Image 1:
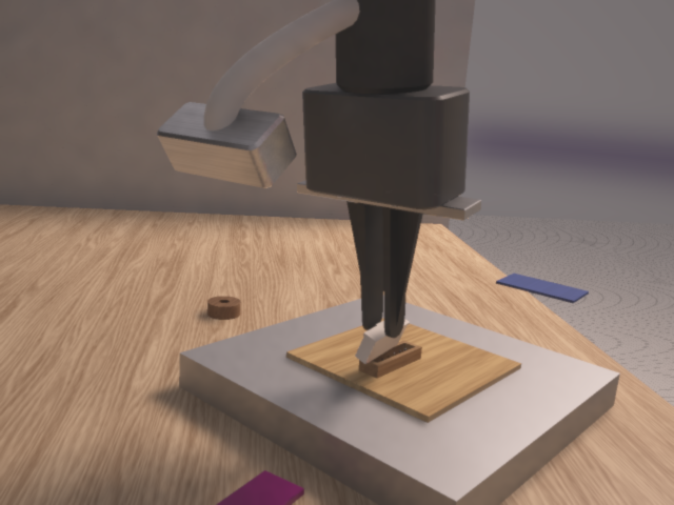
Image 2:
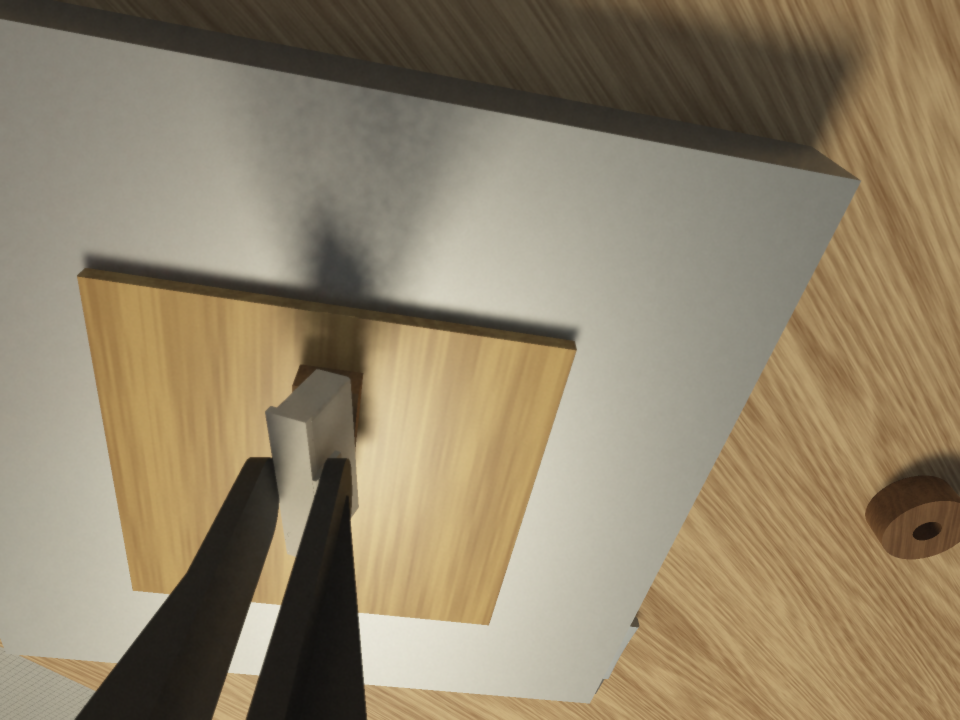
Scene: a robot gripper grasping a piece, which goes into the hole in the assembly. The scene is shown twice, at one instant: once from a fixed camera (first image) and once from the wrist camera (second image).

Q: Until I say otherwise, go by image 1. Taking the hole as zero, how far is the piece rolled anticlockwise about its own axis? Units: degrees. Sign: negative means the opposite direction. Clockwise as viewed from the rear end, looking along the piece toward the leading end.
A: +7.7
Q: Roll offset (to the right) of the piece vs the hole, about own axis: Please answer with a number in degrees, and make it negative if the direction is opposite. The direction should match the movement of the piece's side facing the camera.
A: +7.7
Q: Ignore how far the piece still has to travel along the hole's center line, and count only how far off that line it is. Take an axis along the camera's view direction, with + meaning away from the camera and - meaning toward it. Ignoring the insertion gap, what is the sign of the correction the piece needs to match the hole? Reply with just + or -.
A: +
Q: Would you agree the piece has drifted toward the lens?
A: Yes
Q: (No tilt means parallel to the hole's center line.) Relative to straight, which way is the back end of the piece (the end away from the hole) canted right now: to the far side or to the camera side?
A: Camera side
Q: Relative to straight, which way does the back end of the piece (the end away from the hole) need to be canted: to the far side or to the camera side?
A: Far side
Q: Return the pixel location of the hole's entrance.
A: (391, 352)
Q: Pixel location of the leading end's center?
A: (376, 350)
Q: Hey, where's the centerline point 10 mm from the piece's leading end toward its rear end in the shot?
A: (382, 337)
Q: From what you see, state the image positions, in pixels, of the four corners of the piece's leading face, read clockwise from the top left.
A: (354, 356), (387, 336), (398, 344), (365, 364)
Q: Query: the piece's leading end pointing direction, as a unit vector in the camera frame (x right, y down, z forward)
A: [-0.34, 0.83, 0.44]
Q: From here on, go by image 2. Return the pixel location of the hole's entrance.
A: (320, 463)
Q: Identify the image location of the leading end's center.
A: (339, 442)
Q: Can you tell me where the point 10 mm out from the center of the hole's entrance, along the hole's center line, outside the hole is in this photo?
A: (312, 494)
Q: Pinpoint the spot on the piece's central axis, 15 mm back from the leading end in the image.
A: (303, 485)
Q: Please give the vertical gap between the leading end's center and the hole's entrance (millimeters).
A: 3 mm
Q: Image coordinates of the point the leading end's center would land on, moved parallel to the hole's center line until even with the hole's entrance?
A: (340, 434)
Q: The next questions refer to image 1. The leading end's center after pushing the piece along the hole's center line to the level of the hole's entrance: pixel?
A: (376, 354)
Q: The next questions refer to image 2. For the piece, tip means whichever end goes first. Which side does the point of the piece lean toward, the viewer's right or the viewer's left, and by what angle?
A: The viewer's right, 20.1°
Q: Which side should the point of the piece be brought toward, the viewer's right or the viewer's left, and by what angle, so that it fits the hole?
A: The viewer's left, 20.1°
